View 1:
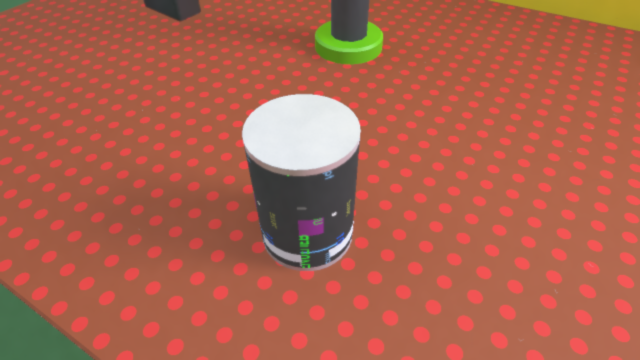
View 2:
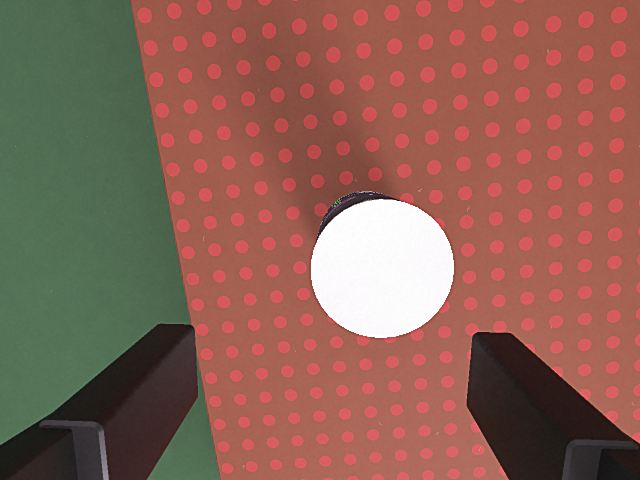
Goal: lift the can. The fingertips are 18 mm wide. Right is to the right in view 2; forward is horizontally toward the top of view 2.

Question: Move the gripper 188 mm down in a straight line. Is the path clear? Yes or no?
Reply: No
